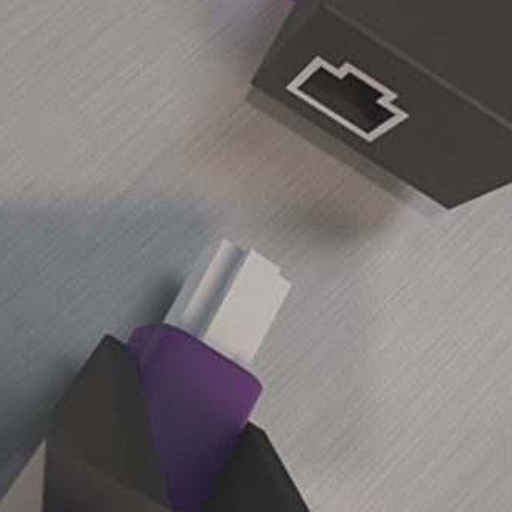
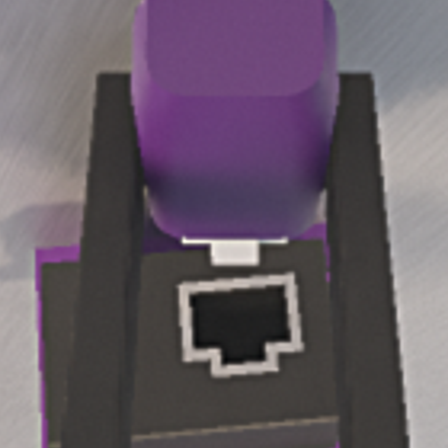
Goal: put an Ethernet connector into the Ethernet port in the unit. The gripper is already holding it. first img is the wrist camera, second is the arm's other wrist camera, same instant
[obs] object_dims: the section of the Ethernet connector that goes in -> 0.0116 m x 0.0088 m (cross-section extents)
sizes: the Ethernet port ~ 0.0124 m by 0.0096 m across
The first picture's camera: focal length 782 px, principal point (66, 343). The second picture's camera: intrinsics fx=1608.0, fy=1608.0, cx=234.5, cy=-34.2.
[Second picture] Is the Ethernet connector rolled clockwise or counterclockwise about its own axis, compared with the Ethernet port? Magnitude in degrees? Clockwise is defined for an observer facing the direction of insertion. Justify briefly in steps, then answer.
Across its tip, its midline runs from (183, 216) to (286, 216)
Matched to the Ethernet port, that would run from (183, 220) to (285, 211)
So it's rolled about 5° clockwise
Answer: clockwise, 5°

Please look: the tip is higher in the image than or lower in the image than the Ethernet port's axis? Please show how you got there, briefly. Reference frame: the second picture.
Tip at (234, 216), Ethernet port at (239, 317)
Gap along the axis ≈ 25.7 mm
Pushed straight in, it lands at (234, 276)
Its miss has a component of 40.9 px up in the image
Scale that way ≈ 7.81 px/mm
Offset = 40.9 / 7.81 = 5.2 mm
Answer: higher

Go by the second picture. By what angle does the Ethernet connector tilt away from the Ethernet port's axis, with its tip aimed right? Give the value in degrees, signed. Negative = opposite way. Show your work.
Tip at (234, 216)
50 mm back along its center line: (235, 42)
If it were straight, that would be at (234, 40)
The difference has a component of 0.3 px right
At about 11.77 px/mm, that's 0.3 / 11.77 = 0.0 mm
Its rear end leans asin(0.0 / 50) = 0° that way
Answer: 0
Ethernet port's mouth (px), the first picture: (345, 101)
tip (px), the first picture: (248, 263)
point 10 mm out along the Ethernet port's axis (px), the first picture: (313, 159)
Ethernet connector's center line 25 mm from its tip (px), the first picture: (165, 418)
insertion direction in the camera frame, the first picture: [0.49, -0.86, 0.17]
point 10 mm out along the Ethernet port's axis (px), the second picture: (240, 297)
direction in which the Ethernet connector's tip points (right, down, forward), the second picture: [0.00, 0.44, 0.90]
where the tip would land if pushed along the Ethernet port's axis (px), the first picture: (327, 116)

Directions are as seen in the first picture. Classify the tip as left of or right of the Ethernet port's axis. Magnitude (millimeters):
left, 1.1 mm

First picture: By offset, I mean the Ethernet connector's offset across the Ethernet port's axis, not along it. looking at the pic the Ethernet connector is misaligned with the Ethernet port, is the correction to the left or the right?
to the right
